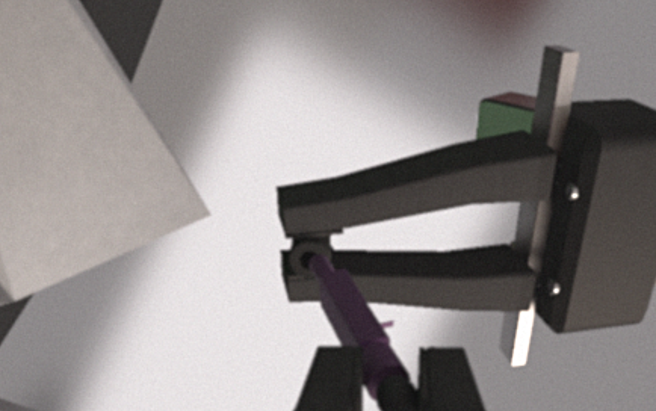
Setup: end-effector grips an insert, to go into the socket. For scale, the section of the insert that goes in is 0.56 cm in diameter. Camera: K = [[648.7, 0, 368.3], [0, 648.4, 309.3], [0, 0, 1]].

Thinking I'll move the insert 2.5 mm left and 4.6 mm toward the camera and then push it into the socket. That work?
No. That move goes the wrong way. Swing the insert's tail end 16° left, pivoting on its tip. Move the insert 2.5 mm left and 4.6 mm away from the camera. Then guide it straight in.
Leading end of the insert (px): (318, 262)
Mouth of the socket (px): (309, 260)
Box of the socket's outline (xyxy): [299, 251, 320, 269]
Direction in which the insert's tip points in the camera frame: [-0.33, -0.51, 0.80]
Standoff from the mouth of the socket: 9.9 mm
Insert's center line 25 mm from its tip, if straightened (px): (316, 307)
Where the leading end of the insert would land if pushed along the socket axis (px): (319, 247)
